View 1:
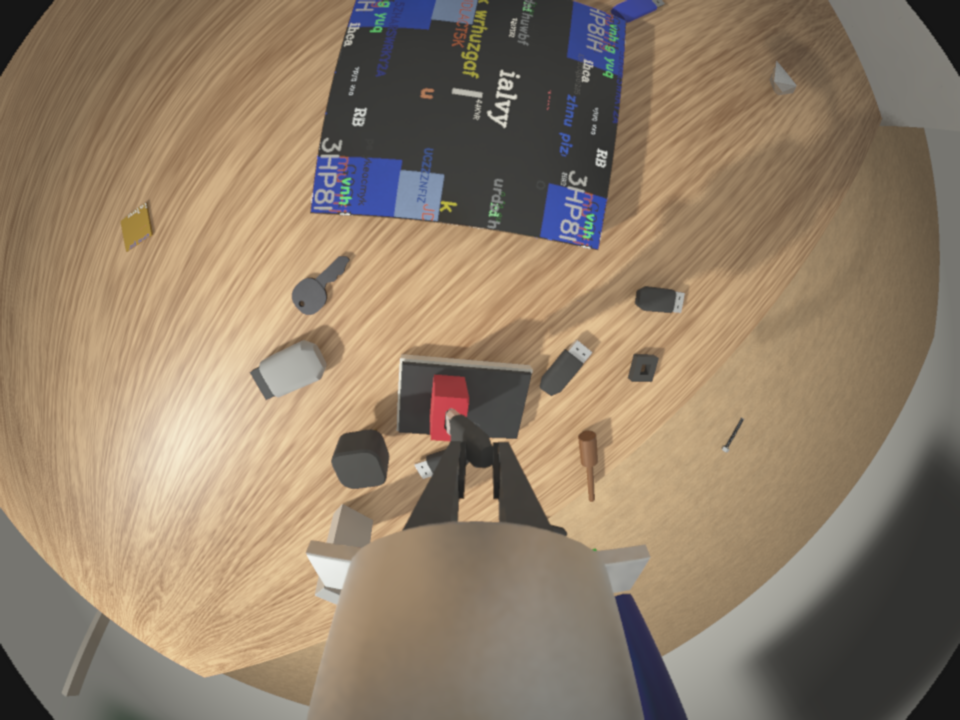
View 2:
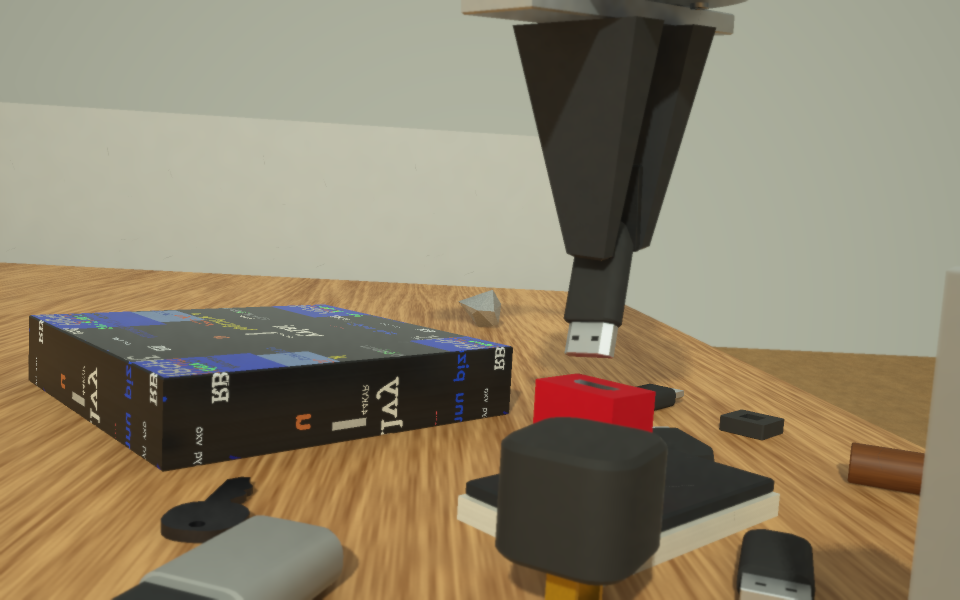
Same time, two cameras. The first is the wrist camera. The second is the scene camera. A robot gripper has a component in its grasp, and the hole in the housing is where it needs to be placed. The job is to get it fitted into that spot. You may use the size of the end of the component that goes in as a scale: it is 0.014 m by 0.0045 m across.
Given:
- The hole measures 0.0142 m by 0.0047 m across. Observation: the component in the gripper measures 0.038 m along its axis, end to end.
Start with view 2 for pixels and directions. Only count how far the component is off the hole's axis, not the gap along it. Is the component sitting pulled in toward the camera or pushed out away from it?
Pushed out away from the camera, 2.0 mm.

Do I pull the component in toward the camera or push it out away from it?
Pull it in toward the camera, 2.0 mm.

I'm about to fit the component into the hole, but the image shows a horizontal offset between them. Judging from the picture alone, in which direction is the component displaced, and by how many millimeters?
Left, 2.7 mm.

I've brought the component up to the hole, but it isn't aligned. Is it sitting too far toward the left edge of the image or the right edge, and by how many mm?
The left edge, 2.7 mm

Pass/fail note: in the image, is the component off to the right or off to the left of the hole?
Off to the left

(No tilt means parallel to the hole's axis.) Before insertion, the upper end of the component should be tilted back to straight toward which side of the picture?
Left

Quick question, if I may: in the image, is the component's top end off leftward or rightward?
It is off 5° rightward.

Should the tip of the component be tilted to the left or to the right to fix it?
The tip should be tilted to the right.

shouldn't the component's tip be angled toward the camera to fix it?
no

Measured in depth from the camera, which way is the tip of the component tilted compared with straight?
Toward the camera
